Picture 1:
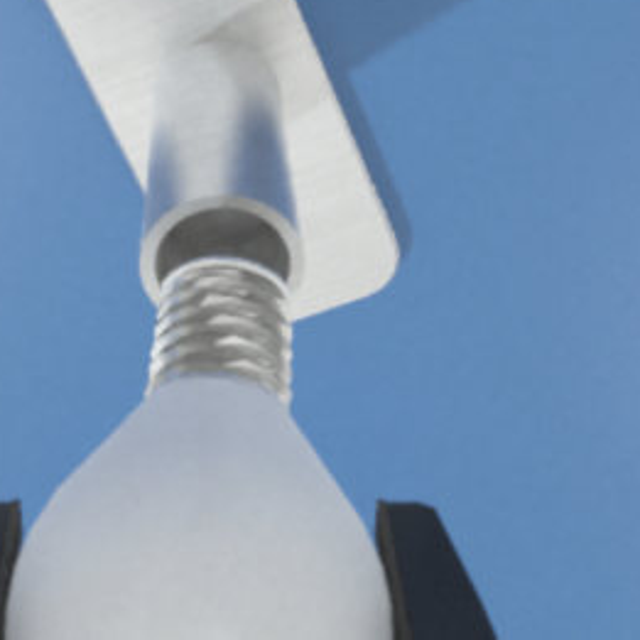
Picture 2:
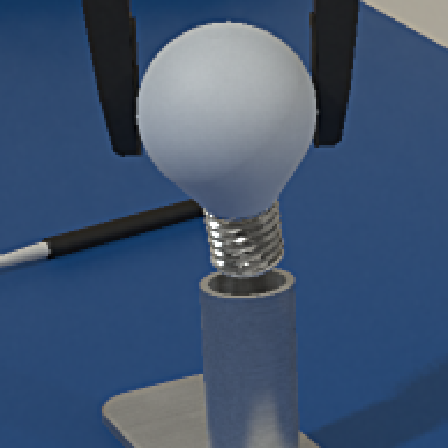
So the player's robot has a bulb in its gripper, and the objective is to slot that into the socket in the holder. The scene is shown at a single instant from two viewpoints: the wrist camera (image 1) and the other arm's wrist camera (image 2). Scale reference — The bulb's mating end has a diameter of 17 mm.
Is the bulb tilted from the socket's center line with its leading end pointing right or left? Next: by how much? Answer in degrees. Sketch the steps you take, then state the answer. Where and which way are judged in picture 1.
Leading end at [226, 294]
30 mm back along its center line: [206, 533]
If it were straight, that would be at [233, 480]
The difference has a component of 29.7 px left
At about 9.67 px/mm, that's 29.7 / 9.67 = 3.1 mm
Its rear end leans asin(3.1 / 30) = 6° that way, so its leading end points right
Answer: 6 degrees right
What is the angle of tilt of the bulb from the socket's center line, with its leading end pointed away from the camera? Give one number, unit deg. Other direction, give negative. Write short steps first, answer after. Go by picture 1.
If it were straight, the bulb would be seen about 37° from end-on
It's seen about 55° from end-on
Its rear end leans 55 - 37 = 18° away from the camera, so its leading end points towards the camera
Answer: -18
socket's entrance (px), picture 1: [222, 265]
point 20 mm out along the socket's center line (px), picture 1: [225, 371]
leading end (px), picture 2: [248, 257]
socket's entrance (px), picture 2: [247, 281]
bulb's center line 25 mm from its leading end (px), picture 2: [235, 166]
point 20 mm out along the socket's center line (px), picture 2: [244, 198]
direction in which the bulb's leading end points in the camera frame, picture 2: [0.03, 0.87, 0.50]
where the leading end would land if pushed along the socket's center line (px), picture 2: [249, 281]
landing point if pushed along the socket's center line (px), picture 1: [225, 266]
